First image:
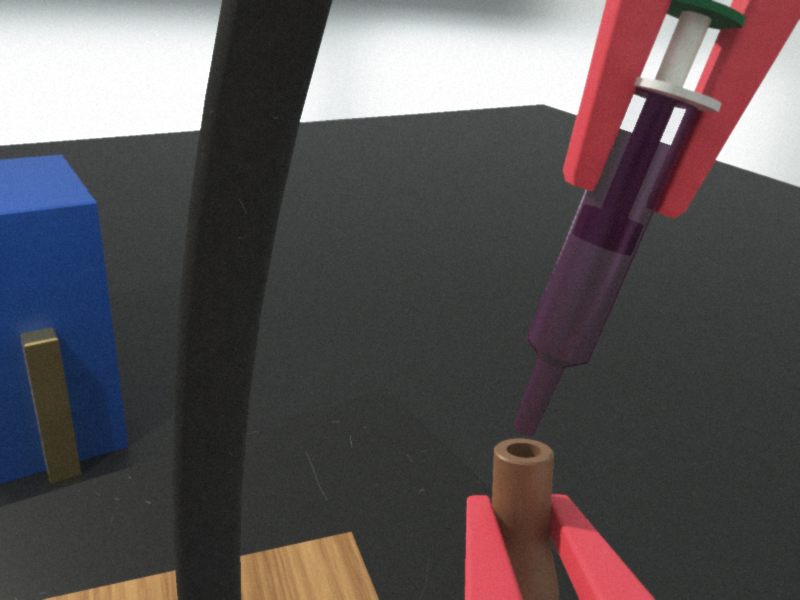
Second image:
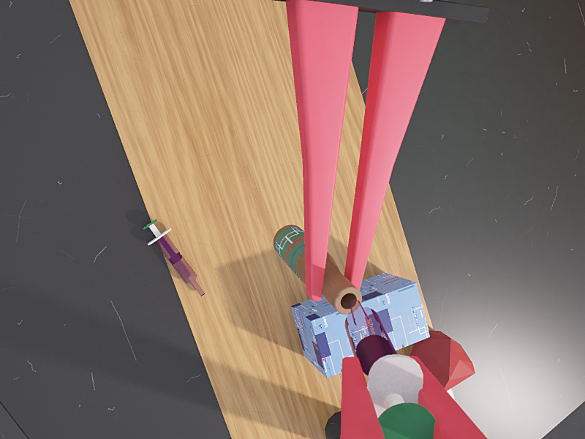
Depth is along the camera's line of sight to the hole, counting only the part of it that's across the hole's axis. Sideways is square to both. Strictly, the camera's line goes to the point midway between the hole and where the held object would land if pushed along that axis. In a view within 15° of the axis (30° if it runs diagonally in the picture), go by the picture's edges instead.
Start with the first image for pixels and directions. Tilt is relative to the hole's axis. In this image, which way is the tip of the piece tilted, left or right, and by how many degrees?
Left, 18 degrees

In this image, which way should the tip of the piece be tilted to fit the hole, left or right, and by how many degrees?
Right, 18 degrees

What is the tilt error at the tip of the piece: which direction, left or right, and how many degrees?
Left, 18°

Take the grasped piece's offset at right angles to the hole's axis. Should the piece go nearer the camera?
No
